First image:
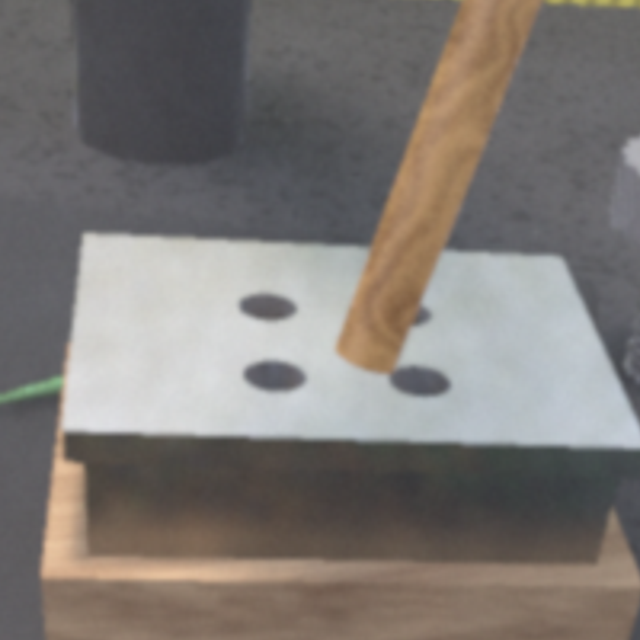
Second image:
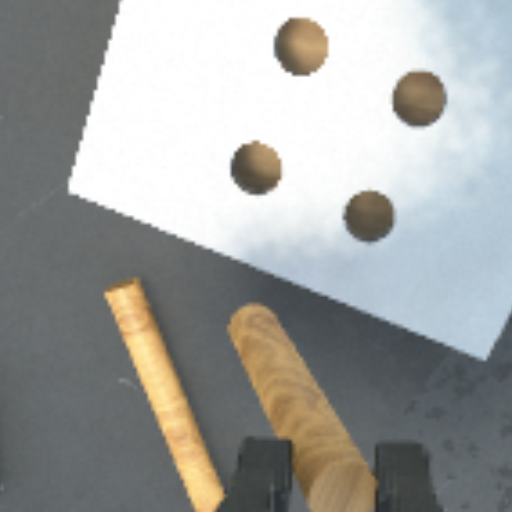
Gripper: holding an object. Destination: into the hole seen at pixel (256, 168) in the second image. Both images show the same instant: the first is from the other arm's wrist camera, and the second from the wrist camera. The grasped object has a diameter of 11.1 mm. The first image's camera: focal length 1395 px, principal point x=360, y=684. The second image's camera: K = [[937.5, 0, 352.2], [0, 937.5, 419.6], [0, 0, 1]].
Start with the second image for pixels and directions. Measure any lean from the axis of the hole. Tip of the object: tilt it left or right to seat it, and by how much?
Right by 16°

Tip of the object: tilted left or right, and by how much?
Left by 16°

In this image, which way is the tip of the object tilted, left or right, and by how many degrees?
Left, 16 degrees

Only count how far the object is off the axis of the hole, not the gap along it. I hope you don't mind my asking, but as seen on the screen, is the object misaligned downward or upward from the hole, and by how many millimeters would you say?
Downward, 32 mm

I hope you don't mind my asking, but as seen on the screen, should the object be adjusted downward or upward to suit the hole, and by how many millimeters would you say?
Upward, 32 mm
